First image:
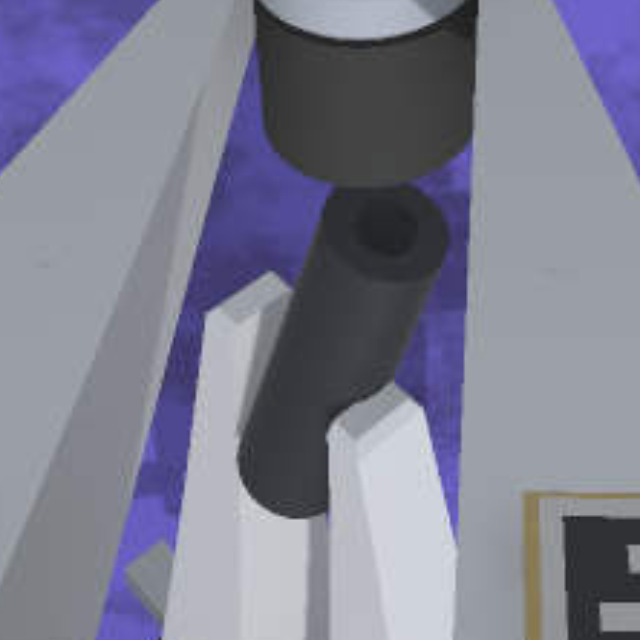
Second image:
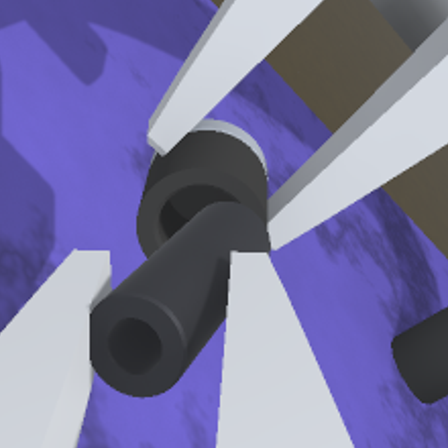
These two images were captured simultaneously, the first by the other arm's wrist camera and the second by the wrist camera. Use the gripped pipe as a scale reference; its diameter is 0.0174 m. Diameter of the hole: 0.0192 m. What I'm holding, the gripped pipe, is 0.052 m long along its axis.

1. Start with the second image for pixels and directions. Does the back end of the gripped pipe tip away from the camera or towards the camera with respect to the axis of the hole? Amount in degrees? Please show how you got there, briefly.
Tip at x=229, y=242
50 mm back along its center line: x=139, y=340
If it were straight, that would be at x=217, y=393
The difference has a component of 36.8 px towards the camera
At about 5.39 px/mm, that's 36.8 / 5.39 = 6.8 mm
Its back end leans asin(6.8 / 50) = 8° that way, so its tip points away from the camera
Final answer: towards, 8°

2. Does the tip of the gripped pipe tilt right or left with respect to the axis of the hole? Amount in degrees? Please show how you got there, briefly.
Tip at x=229, y=242
50 mm back along its center line: x=139, y=340
If it were straight, that would be at x=217, y=393
The difference has a component of 83.3 px left
At about 6.33 px/mm, that's 83.3 / 6.33 = 13.2 mm
Its back end leans asin(13.2 / 50) = 15° that way, so its tip points right
Final answer: right, 15°

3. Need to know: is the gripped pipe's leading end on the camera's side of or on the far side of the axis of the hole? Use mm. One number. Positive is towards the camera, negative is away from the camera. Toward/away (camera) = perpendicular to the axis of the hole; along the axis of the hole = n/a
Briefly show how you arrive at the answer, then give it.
The second image: tip at x=229, y=242, hole at x=201, y=228
The first image: tip at x=386, y=226, hole at x=372, y=109
Let g be the gap along the axis, d the offset away from the second image's camera, and s the offset to the right in the second image
s ≈ 6.1 mm
In the second image it looks 2.1 mm out along the axis: 0.46 g + 0.89 d - 0.03 s = 2.1
In the first image it looks 15.0 mm out along the axis: 0.76 g - 0.46 d + 0.46 s = 15.0
Solving: g = 13.4 mm, d = -4.4 mm
Final answer: 4.4

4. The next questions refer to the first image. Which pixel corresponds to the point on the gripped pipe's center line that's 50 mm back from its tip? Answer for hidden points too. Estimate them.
x=297, y=453

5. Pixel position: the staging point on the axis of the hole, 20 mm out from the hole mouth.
x=376, y=223

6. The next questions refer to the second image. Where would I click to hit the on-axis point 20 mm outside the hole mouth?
x=195, y=275

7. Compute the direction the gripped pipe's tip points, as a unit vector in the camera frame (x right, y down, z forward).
[0.28, -0.15, 0.95]

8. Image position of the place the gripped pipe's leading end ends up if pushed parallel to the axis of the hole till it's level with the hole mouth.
x=231, y=212

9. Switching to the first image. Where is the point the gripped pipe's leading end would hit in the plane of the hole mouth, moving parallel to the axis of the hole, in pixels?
x=383, y=148
